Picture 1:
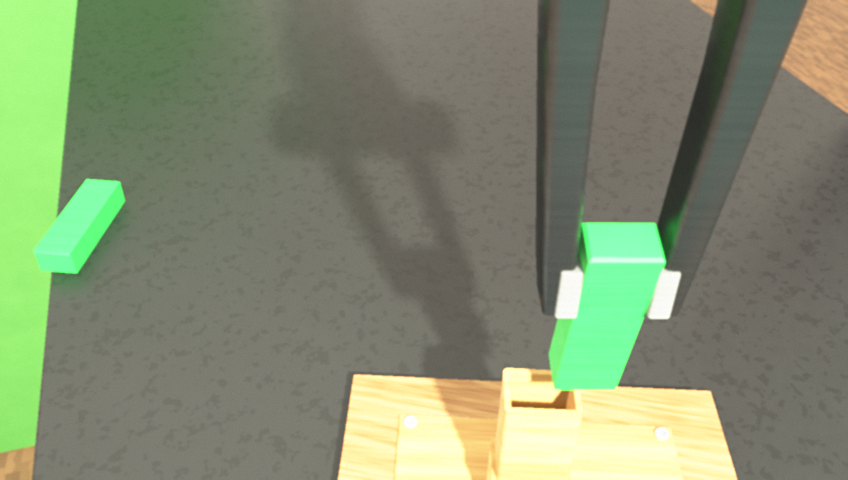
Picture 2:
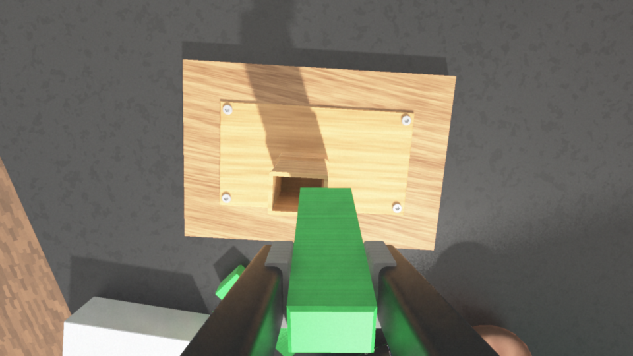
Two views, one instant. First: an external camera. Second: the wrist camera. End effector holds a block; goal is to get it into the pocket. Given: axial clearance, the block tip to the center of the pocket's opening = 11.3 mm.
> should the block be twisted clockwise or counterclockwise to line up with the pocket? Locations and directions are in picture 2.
clockwise

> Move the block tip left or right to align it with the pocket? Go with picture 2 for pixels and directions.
left

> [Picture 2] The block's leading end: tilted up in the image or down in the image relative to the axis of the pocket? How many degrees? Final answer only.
up, 11.1 degrees

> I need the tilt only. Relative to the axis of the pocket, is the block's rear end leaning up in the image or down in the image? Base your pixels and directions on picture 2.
down

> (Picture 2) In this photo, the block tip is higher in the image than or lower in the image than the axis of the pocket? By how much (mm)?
lower, 0.7 mm
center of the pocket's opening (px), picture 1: (542, 391)
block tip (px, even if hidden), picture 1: (581, 372)
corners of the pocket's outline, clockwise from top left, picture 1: (508, 372), (572, 375), (576, 410), (510, 407)
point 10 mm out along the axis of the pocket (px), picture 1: (544, 373)
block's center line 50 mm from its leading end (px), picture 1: (606, 294)
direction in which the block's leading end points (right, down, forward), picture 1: [-0.02, 0.65, 0.76]
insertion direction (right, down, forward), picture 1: [-0.02, 0.78, 0.62]
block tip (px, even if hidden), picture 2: (325, 202)
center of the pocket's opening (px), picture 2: (297, 195)
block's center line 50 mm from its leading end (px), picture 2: (328, 267)
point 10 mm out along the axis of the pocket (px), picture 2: (296, 200)
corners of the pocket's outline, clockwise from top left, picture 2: (273, 175), (324, 178), (322, 213), (271, 210)
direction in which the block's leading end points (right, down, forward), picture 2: [0.00, -0.37, 0.93]
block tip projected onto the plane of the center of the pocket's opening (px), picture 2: (325, 196)
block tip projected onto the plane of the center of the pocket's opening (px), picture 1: (577, 392)
